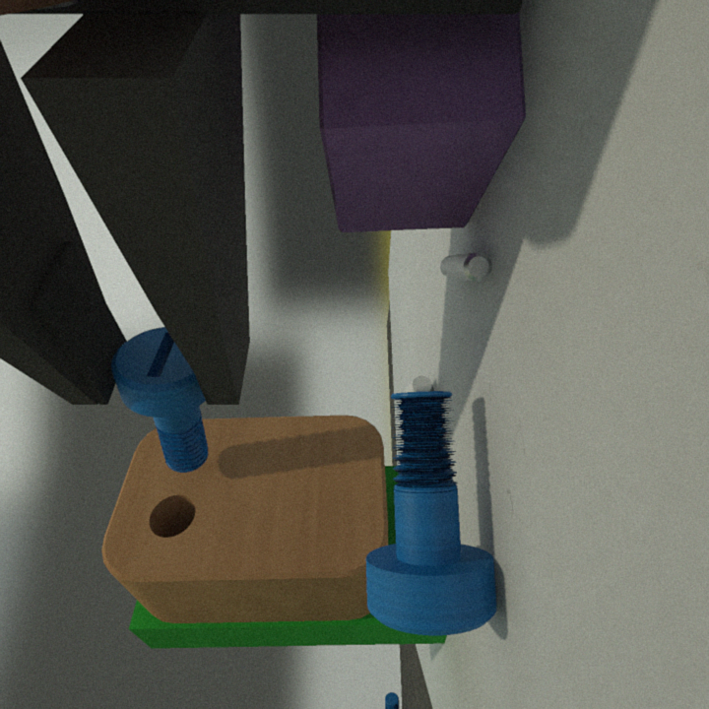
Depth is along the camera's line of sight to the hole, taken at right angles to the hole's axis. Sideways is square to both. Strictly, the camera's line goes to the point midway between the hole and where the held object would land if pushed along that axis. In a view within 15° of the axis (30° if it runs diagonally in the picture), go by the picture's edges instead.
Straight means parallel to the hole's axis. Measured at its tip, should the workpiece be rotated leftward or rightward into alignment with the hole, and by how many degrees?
Rightward, 7.8°
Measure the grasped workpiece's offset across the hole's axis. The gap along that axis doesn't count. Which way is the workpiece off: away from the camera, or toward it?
away
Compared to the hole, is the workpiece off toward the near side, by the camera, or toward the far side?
Toward the far side, 10.8 mm.
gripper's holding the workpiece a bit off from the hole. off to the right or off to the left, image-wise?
to the right
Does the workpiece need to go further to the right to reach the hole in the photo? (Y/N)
N
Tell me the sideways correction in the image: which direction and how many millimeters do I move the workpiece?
Left, 10.8 mm
